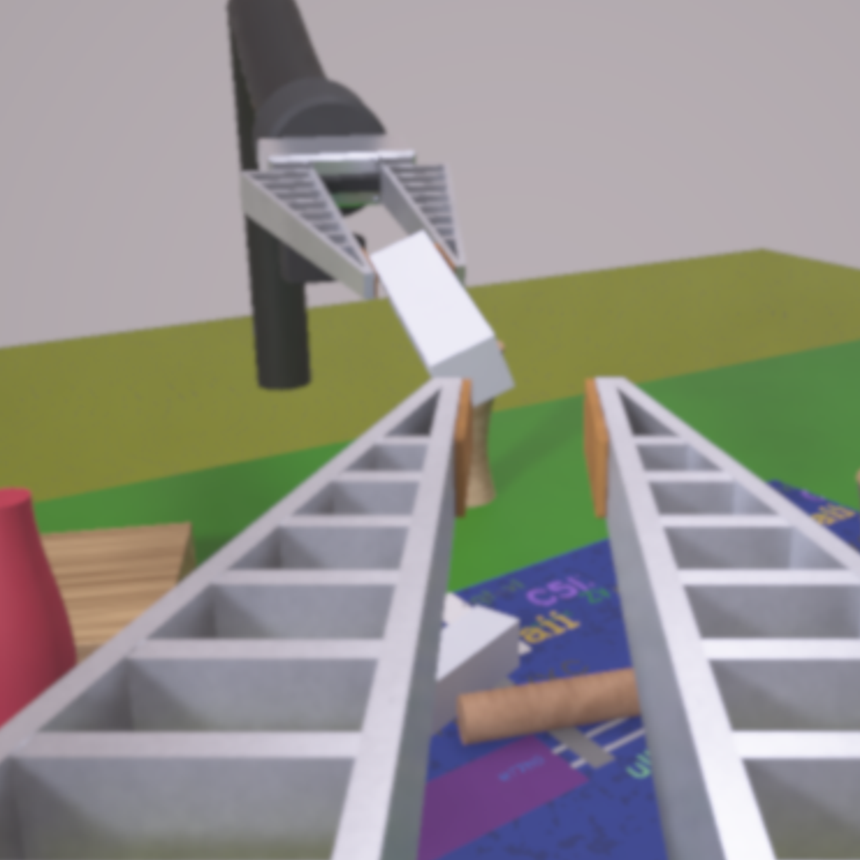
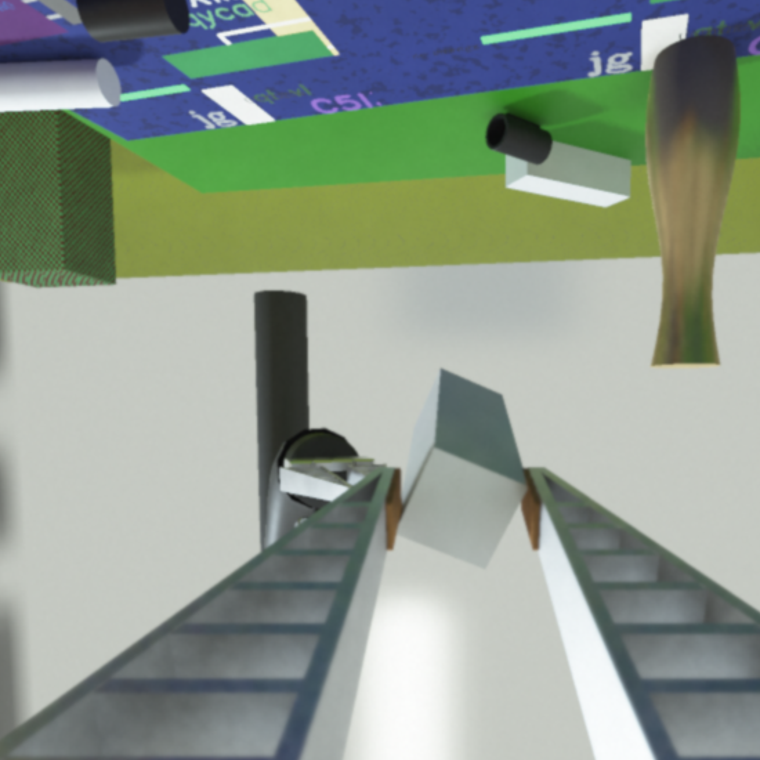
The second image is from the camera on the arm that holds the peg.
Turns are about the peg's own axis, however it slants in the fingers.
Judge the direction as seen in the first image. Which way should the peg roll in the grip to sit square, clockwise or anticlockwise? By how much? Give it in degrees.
24° clockwise
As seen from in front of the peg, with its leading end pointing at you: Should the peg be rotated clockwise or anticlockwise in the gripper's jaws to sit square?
Clockwise
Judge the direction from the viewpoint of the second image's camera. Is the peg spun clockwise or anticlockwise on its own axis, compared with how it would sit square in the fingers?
Clockwise
